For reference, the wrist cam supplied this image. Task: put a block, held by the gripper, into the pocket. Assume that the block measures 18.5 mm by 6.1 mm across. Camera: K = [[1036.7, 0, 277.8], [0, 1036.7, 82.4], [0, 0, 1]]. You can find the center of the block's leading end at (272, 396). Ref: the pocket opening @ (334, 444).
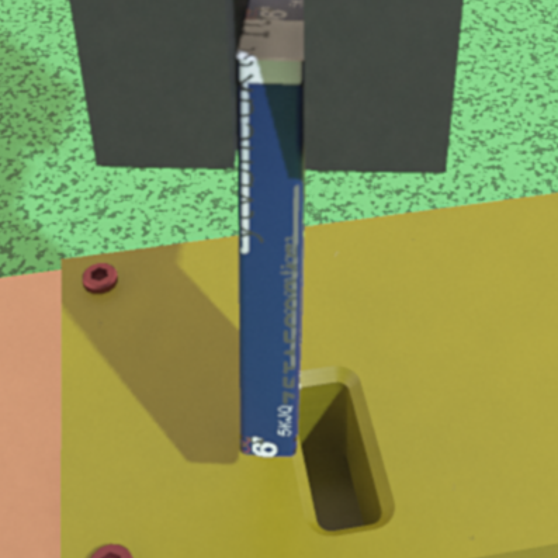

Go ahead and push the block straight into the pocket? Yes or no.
No. Swing the block's tail end 11° nearer to the camera, pivoting on its tip. Roll it 12° anticlockwise, as seen from its tail end. Move the block 7.1 mm to the right. Then slide it straight in.

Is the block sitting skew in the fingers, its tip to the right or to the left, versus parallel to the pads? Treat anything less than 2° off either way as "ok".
ok

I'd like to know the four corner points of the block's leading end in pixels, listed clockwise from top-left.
(252, 342), (301, 344), (296, 458), (239, 456)

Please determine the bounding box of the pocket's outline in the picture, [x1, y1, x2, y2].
[288, 373, 385, 526]

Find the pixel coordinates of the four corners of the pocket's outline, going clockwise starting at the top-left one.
(288, 382), (347, 373), (385, 515), (319, 526)

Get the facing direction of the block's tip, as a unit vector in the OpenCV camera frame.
[-0.01, 0.90, 0.43]

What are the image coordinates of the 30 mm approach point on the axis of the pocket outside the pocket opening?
(337, 270)

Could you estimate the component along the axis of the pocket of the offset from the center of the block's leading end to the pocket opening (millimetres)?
9.3

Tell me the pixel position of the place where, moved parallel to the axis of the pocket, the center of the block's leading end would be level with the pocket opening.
(274, 445)

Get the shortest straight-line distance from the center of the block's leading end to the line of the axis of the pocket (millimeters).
7.1
